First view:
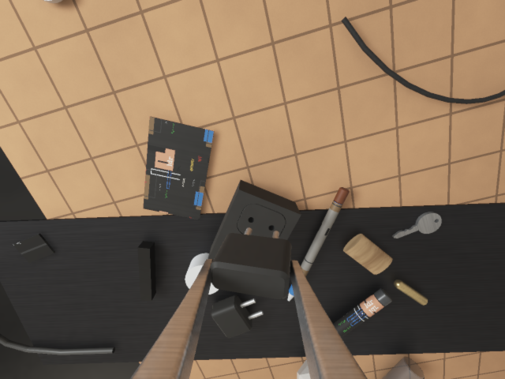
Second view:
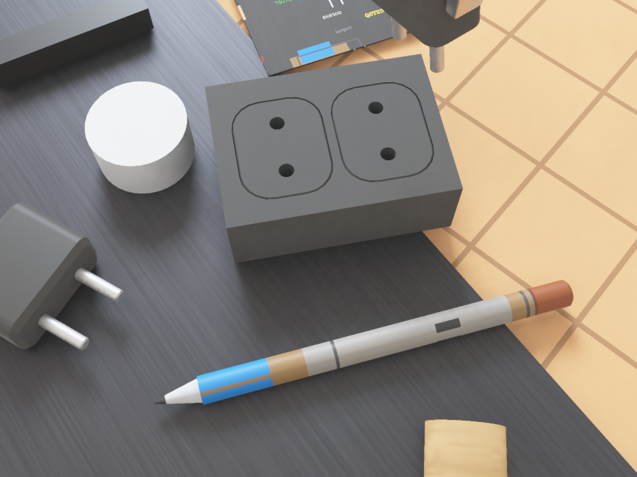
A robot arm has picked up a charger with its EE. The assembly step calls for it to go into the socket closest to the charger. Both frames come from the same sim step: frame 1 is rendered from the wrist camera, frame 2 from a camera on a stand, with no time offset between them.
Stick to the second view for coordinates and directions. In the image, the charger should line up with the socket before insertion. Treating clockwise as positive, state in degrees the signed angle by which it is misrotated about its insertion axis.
-23°
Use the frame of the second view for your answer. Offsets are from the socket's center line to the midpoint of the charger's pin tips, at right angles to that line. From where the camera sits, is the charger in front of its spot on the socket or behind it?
behind
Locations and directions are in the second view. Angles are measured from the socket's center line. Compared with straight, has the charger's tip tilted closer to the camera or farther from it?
Closer to the camera.
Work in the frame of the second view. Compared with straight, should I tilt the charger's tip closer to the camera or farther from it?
Farther from the camera.
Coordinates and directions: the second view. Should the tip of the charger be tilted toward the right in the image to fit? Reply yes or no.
no
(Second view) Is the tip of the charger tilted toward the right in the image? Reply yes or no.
yes
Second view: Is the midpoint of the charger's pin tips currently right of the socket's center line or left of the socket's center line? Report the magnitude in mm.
Right, 7.9 mm
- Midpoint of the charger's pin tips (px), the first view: [262, 231]
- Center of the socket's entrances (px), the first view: [261, 223]
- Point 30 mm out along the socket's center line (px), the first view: [263, 243]
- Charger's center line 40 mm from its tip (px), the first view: [251, 271]
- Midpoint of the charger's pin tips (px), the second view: [418, 52]
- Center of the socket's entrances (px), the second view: [381, 130]
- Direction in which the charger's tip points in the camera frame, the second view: [0.15, 0.56, 0.82]
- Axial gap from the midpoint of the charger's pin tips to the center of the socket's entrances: 32.1 mm
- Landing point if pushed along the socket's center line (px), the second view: [407, 113]
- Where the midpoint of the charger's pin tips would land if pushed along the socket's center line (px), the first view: [260, 211]
